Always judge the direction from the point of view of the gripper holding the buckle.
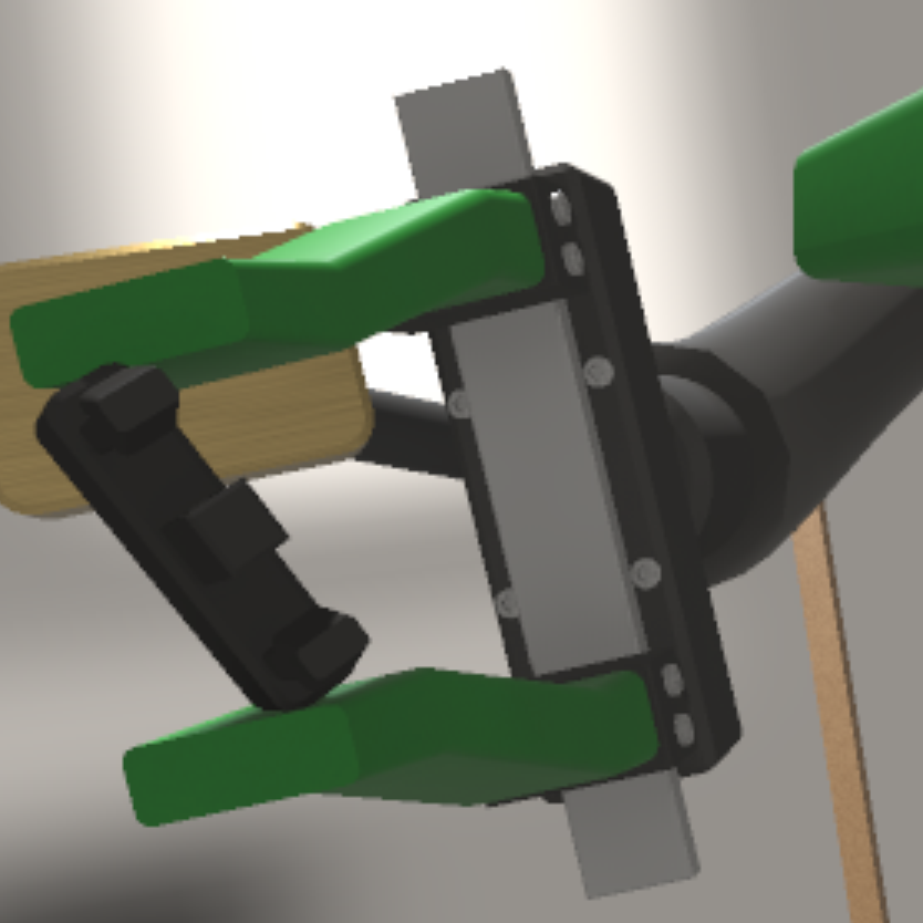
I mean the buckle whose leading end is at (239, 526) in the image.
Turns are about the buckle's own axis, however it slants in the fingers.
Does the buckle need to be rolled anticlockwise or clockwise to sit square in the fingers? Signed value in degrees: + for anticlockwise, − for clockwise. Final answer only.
23
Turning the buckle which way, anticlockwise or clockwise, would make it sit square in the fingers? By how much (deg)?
23° anticlockwise
